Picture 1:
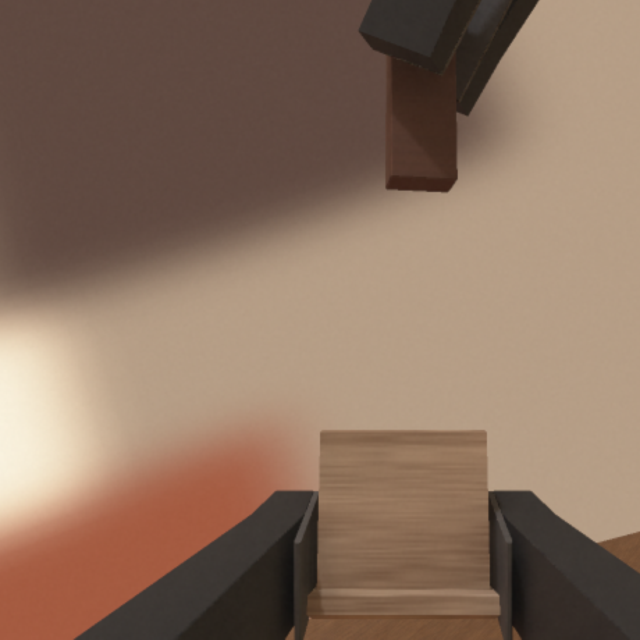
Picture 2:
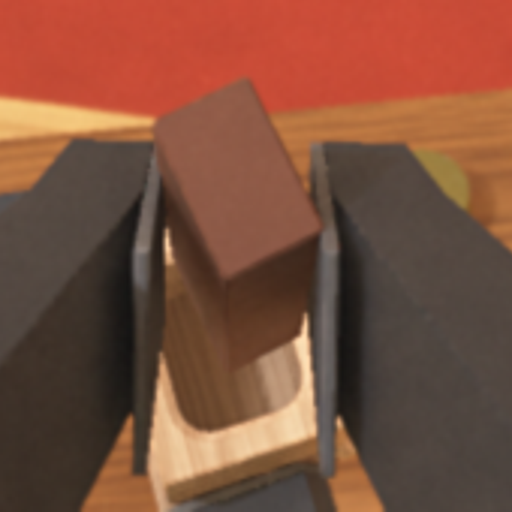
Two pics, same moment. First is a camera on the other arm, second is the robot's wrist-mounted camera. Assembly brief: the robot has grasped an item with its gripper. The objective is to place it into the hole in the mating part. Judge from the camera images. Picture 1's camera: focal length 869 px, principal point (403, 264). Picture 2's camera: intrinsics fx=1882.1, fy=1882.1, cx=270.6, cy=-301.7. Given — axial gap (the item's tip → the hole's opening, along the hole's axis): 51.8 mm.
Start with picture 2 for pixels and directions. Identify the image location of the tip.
(235, 292)
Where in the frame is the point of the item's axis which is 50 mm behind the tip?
(236, 186)
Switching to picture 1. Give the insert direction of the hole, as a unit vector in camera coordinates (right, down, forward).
[0.00, 0.97, -0.23]
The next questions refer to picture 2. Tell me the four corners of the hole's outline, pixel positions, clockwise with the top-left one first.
(139, 271), (261, 232), (312, 399), (186, 441)
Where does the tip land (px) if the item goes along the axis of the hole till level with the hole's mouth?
(234, 362)
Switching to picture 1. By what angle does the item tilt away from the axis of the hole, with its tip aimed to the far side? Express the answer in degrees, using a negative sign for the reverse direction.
0.0
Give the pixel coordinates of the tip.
(420, 185)
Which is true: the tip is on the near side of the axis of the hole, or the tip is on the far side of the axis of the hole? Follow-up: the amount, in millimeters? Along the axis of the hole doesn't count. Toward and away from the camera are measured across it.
far side, 0.3 mm
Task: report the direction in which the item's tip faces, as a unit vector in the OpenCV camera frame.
[0.00, 0.97, -0.23]
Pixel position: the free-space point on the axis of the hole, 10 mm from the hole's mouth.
(403, 381)
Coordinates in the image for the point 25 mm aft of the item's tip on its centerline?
(420, 76)
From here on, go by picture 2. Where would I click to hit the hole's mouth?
(224, 334)
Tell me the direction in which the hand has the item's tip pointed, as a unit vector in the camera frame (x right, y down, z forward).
[-0.02, 0.46, 0.89]
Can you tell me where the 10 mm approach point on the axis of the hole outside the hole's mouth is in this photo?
(224, 322)
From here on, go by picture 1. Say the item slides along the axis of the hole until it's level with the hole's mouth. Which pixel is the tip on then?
(422, 432)
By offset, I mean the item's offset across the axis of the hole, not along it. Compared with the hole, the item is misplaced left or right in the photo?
Right
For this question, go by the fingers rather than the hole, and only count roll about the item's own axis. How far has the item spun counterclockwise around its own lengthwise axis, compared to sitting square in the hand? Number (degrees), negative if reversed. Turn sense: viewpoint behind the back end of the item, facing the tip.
26.9
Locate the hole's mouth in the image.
(403, 432)
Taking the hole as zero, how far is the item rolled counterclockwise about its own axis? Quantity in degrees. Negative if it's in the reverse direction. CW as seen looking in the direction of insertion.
9.0
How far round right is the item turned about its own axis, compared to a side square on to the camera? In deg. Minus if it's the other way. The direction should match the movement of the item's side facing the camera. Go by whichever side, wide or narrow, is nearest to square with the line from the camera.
10.2
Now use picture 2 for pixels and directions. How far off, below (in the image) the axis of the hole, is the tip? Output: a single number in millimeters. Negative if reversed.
3.5
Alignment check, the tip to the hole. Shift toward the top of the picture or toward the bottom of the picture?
up
